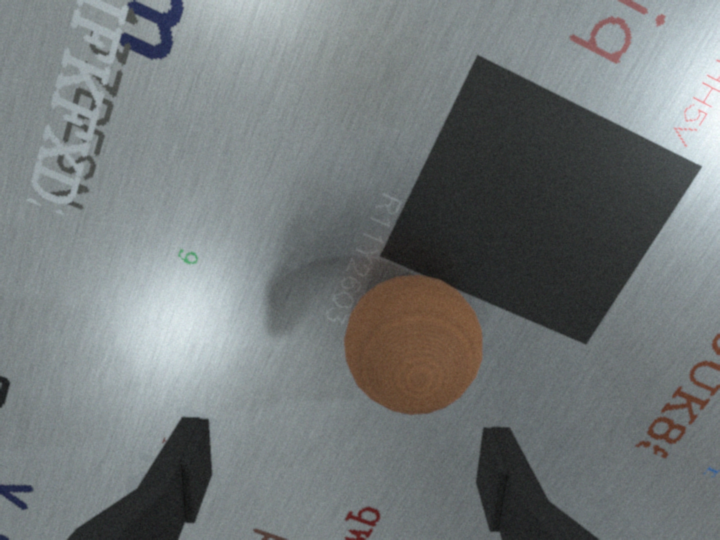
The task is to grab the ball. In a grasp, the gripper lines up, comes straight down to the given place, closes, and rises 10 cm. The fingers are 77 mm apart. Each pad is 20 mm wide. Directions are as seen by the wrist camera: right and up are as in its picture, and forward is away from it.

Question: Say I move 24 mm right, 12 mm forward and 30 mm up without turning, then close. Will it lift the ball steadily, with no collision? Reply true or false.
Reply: true
